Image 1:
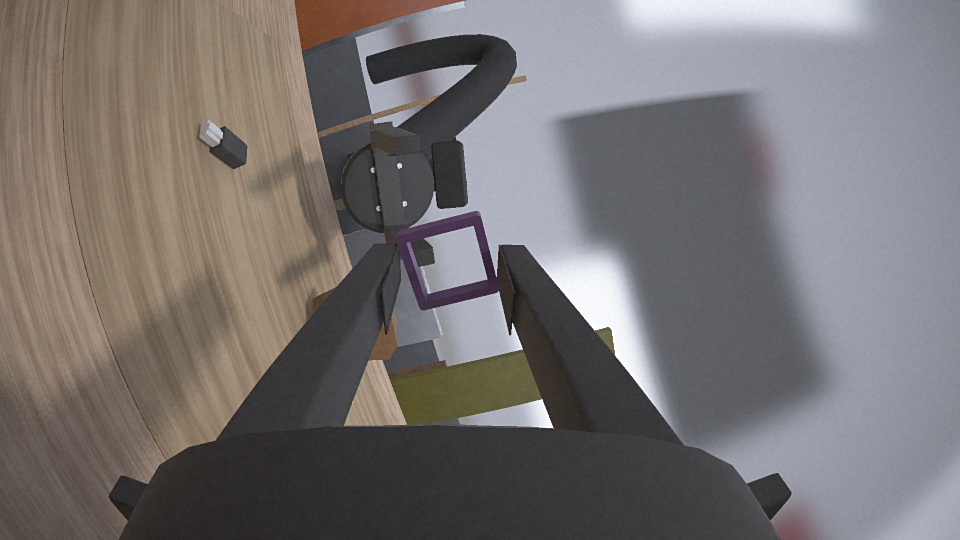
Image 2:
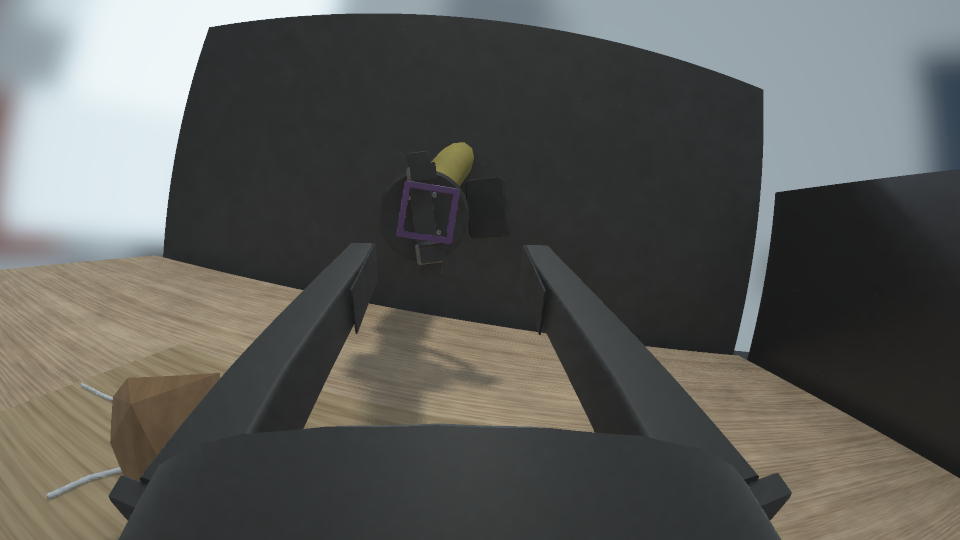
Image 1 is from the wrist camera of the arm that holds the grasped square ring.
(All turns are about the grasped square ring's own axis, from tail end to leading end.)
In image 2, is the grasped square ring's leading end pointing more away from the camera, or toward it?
toward
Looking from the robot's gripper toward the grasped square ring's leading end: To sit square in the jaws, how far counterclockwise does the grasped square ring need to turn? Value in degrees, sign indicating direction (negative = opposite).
-16
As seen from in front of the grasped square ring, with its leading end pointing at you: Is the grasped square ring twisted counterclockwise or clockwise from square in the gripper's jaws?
clockwise
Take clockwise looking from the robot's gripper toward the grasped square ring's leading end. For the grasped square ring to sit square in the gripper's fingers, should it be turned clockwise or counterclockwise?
clockwise
